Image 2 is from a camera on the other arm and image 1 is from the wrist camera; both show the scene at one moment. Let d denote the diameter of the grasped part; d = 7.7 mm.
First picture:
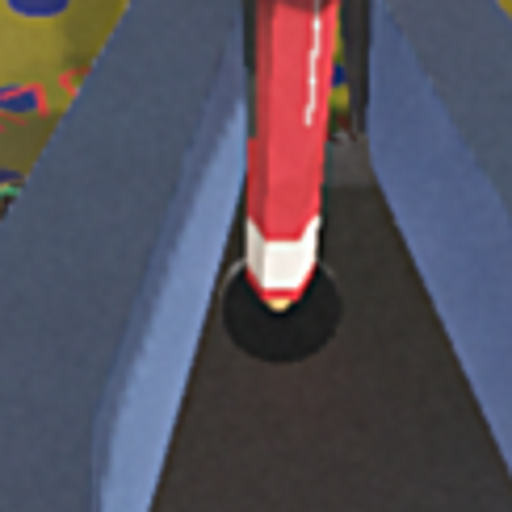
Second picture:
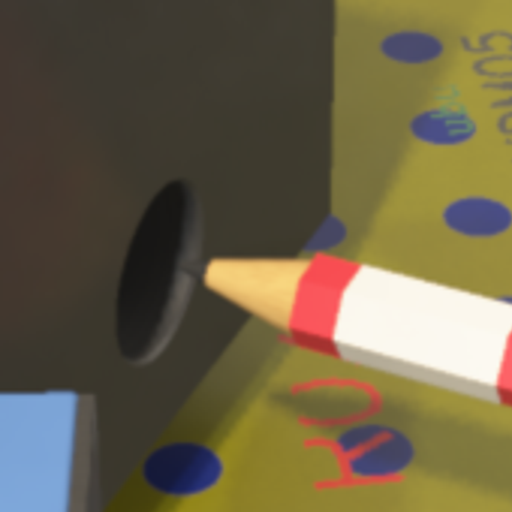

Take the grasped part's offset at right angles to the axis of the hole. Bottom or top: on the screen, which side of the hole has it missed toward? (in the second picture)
top
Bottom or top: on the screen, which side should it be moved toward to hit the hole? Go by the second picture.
bottom
